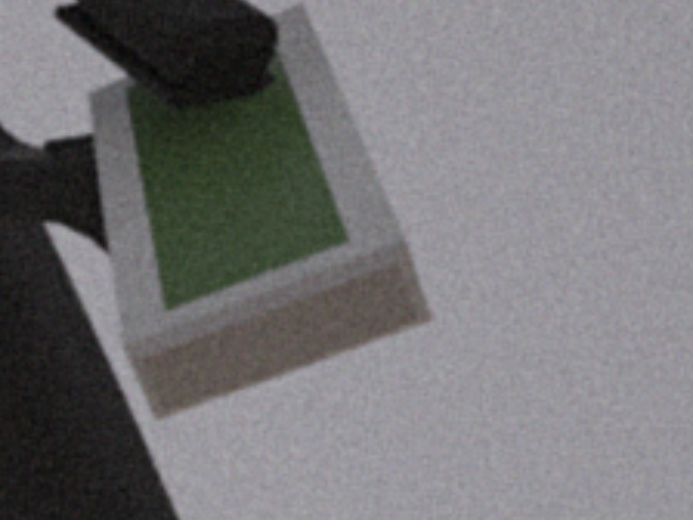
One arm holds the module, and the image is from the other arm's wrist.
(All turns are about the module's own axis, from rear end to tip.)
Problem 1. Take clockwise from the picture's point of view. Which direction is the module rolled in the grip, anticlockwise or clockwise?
Anticlockwise
